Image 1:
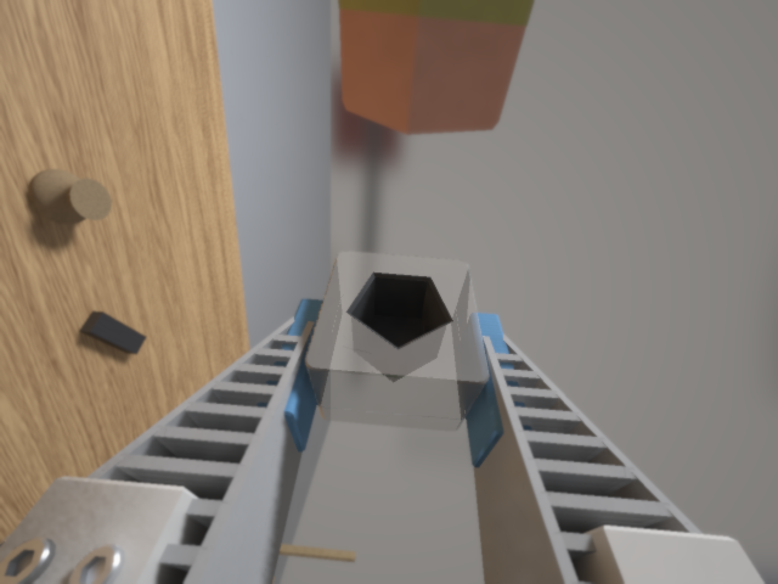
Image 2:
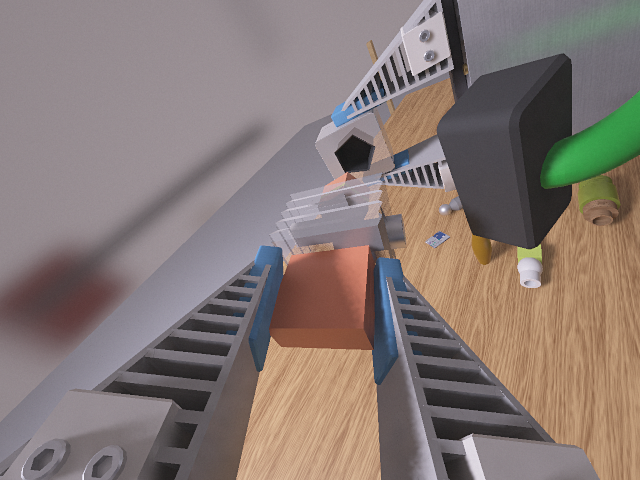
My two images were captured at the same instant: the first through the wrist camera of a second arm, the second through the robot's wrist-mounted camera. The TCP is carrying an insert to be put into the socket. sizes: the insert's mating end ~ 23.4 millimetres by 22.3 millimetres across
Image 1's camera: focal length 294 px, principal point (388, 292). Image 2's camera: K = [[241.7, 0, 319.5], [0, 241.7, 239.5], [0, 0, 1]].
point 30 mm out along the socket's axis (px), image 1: (412, 193)
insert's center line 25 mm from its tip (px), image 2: (341, 221)
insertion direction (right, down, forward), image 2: [0.16, -0.68, 0.72]
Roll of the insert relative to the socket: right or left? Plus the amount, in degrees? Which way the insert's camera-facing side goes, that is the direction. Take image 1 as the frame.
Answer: 9° left
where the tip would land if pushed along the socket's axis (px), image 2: (351, 157)
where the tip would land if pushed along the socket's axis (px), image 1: (400, 297)
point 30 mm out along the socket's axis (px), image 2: (352, 179)
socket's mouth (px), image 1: (400, 303)
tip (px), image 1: (420, 114)
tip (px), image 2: (347, 192)
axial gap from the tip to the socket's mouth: 42.2 mm
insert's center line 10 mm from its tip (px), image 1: (431, 30)
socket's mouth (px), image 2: (355, 156)
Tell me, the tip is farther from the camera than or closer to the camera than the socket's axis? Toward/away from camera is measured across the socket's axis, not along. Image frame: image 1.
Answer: farther
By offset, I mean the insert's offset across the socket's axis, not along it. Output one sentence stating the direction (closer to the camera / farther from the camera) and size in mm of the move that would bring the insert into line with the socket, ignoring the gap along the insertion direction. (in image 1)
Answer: Move it 2.3 mm closer to the camera.
